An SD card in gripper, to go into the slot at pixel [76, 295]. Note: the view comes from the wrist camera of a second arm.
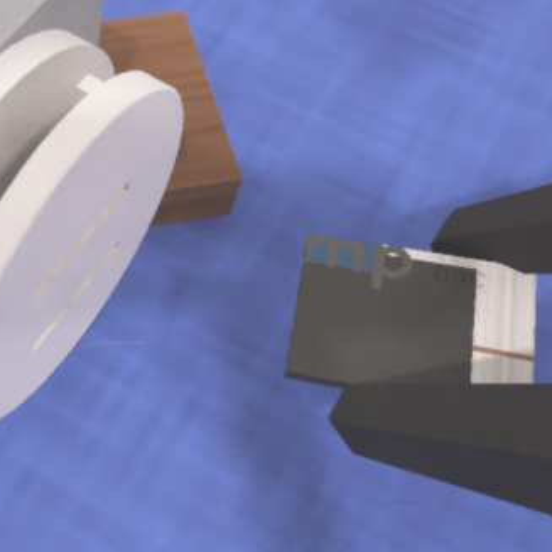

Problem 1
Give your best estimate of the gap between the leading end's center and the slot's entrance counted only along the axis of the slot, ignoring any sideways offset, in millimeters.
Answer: 29.7 mm
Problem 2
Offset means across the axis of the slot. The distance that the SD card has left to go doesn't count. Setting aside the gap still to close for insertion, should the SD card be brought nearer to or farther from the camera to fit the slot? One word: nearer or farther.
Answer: farther
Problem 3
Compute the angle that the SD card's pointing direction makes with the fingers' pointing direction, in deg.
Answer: 45.6°
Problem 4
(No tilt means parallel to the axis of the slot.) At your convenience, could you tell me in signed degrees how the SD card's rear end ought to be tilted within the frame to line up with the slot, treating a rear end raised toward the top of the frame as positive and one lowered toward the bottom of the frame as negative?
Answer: -21.1°
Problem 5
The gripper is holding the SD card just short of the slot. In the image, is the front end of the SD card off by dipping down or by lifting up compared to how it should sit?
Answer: down
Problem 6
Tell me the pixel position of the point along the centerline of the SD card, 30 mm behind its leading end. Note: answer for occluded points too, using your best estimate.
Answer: (516, 341)
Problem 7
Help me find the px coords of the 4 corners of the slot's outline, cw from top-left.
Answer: (119, 239), (118, 247), (31, 353), (31, 346)
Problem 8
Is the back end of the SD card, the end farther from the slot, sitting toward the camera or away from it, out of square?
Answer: Away from it
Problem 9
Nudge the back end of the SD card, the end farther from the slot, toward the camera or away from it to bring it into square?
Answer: Toward the camera
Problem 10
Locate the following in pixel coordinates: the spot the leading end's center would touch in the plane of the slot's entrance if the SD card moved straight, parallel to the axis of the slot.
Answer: (127, 204)
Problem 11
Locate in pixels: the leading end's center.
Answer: (296, 303)
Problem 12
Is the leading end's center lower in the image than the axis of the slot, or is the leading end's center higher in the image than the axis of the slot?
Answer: higher
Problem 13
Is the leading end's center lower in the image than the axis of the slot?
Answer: no
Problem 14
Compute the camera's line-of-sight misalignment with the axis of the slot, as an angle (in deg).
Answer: 75.5°
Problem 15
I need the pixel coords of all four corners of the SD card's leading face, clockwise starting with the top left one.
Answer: (308, 233), (286, 370), (283, 377), (305, 241)
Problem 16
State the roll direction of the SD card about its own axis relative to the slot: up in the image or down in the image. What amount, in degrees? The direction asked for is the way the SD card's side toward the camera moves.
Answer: down, 0.1°
